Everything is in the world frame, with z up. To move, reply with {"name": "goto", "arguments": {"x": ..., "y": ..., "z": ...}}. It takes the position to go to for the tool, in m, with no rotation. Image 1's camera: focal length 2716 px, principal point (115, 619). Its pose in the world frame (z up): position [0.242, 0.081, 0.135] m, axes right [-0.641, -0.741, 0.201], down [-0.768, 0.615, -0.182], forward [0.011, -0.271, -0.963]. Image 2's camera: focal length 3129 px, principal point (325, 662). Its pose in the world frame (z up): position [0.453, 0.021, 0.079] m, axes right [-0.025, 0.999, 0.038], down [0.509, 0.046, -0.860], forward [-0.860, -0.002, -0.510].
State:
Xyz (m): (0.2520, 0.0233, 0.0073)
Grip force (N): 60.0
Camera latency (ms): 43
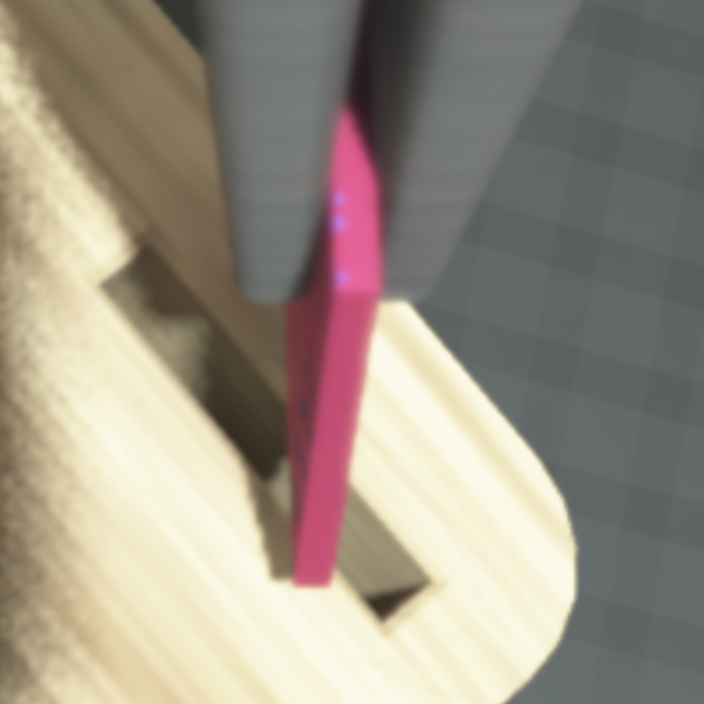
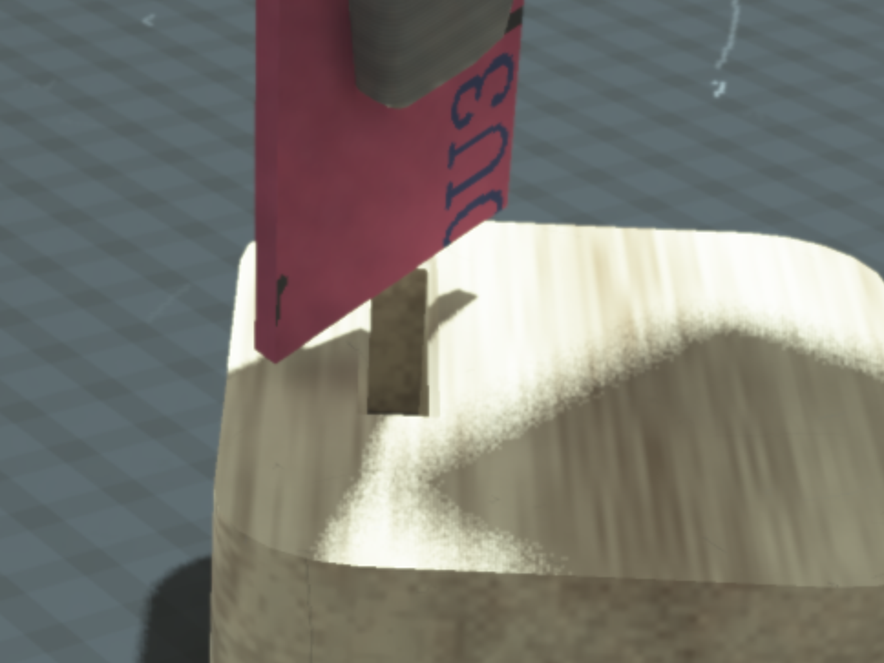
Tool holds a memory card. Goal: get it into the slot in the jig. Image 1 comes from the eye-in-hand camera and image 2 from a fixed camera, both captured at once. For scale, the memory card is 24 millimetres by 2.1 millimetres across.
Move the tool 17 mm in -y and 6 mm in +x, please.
{"name": "goto", "arguments": {"x": 0.2580, "y": 0.0063, "z": 0.0073}}
